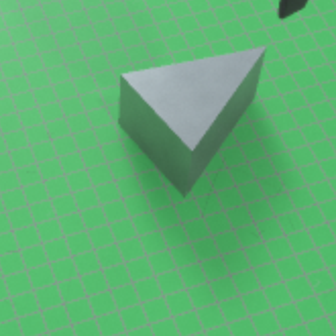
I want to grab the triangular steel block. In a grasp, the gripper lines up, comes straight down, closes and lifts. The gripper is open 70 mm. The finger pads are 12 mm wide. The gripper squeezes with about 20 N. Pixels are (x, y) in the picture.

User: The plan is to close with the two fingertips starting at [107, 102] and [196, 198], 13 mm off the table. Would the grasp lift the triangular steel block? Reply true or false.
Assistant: true
